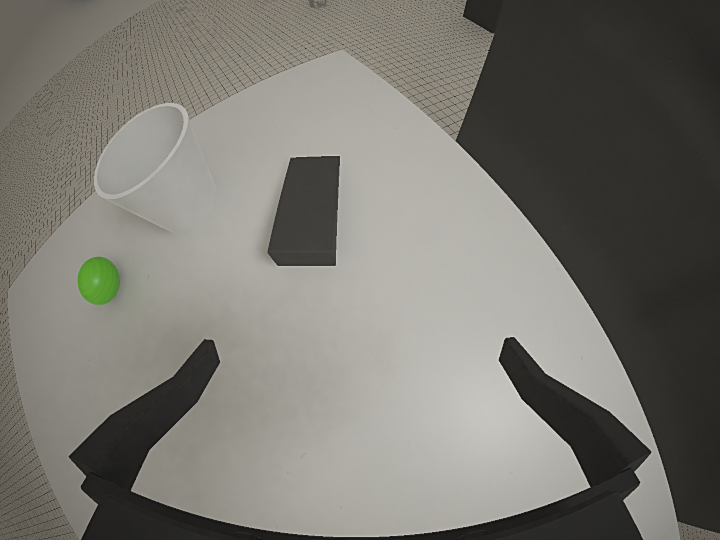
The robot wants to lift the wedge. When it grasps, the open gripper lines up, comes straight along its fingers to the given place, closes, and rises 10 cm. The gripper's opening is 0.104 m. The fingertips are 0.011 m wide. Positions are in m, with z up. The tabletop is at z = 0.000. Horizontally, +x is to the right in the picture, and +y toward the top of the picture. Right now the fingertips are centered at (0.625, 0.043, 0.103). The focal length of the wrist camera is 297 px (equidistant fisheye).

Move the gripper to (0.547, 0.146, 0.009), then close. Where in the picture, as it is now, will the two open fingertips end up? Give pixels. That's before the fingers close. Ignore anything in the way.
(201, 221) and (324, 216)

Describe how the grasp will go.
A finger hits the wedge on the way in.
